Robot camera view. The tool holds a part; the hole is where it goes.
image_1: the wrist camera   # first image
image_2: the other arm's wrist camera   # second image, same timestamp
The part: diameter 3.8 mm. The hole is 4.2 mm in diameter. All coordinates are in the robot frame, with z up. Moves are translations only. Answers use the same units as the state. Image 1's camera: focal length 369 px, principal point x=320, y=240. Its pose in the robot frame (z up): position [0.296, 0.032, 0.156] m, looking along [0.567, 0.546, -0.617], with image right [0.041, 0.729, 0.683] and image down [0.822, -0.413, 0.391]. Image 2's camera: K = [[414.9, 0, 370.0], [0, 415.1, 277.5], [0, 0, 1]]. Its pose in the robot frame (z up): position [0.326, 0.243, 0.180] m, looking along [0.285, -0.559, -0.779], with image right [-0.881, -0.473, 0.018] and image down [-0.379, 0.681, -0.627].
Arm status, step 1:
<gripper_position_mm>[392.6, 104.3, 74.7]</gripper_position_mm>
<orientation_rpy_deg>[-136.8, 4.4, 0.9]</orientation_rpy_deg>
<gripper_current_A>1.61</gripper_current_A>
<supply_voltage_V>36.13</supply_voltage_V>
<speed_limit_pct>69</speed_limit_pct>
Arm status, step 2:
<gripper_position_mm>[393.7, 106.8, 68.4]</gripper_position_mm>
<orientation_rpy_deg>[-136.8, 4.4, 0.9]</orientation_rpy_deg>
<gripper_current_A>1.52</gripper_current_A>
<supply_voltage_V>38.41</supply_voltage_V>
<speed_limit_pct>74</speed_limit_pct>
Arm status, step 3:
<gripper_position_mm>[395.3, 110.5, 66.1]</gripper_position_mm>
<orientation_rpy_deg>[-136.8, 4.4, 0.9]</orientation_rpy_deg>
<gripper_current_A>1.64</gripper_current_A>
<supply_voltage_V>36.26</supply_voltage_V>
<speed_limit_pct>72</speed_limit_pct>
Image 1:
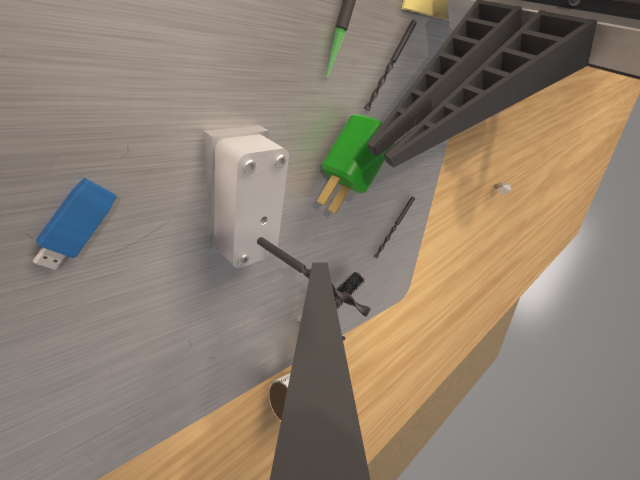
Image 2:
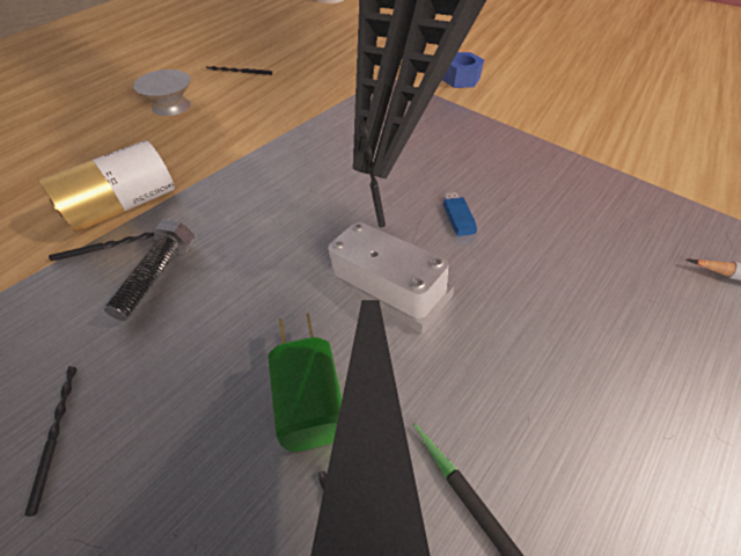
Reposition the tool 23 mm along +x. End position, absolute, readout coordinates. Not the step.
[418.3, 110.5, 66.1]
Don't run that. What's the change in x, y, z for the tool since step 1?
[2.7, 6.2, -8.6]
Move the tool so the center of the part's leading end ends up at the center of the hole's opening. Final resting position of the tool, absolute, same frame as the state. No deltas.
[394.0, 121.2, 55.4]
